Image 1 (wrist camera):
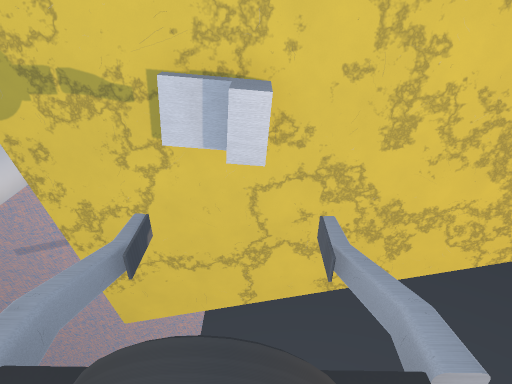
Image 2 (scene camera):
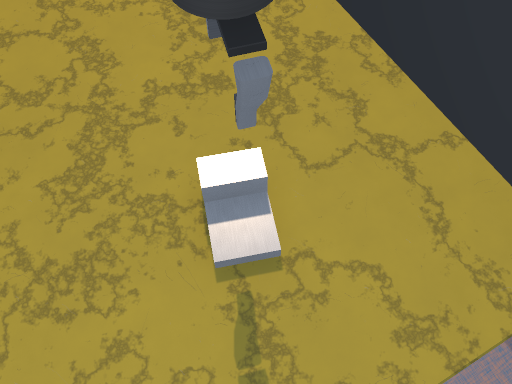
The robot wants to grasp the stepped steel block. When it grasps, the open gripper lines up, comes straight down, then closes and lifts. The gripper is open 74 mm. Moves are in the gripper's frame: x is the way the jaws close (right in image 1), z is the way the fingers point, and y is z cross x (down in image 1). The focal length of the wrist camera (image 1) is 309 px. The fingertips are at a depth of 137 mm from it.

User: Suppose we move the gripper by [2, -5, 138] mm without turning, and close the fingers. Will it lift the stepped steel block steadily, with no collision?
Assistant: Yes.

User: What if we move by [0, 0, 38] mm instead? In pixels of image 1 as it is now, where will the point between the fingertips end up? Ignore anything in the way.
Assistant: [239, 184]

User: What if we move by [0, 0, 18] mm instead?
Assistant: [237, 203]
